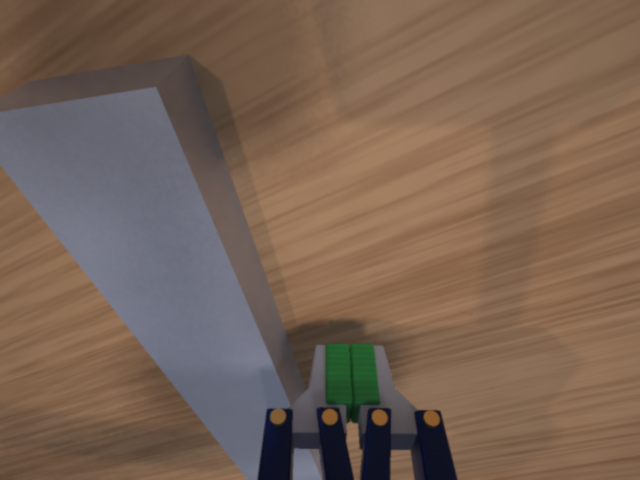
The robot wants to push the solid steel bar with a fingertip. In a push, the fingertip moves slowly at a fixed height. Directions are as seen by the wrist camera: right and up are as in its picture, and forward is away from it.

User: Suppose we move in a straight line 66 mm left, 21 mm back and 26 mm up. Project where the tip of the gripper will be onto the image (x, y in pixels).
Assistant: (136, 290)

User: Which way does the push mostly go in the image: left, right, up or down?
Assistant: left

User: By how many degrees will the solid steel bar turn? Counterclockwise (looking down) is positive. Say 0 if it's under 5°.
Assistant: 23
